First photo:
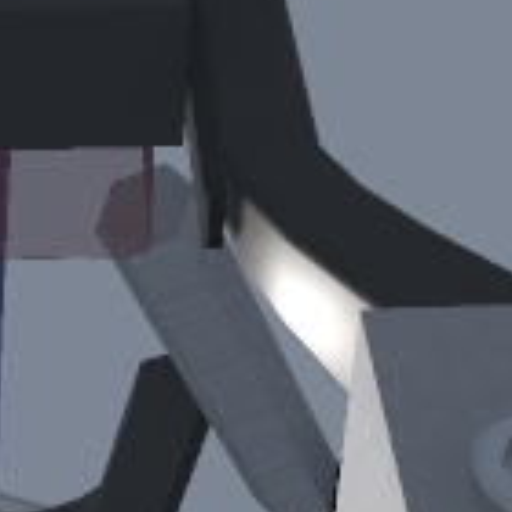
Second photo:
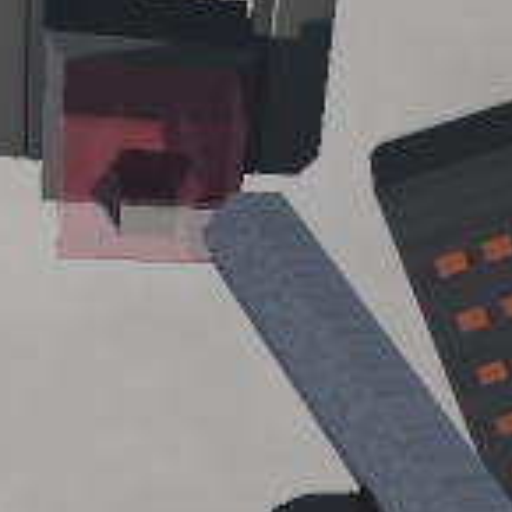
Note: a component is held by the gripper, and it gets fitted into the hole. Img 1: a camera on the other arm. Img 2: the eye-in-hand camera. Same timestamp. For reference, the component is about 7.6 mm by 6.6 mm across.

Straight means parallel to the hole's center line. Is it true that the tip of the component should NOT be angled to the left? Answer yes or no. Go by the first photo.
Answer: yes

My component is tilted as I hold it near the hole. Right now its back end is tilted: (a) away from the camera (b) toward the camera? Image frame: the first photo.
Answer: a

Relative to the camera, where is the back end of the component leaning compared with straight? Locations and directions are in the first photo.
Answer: Away from the camera

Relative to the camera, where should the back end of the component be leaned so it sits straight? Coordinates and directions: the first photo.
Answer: Toward the camera

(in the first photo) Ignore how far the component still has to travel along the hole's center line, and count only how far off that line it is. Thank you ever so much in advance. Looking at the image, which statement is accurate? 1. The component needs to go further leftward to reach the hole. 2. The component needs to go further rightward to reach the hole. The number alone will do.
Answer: 1

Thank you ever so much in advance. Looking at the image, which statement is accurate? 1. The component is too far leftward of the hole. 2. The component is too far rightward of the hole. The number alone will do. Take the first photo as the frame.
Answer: 2

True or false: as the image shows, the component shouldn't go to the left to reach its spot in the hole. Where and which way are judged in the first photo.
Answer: False

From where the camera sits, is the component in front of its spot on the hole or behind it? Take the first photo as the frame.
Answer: behind

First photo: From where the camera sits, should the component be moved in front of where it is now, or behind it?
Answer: in front

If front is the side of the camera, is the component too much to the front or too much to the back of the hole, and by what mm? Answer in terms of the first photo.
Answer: Too much to the back, 1 mm.
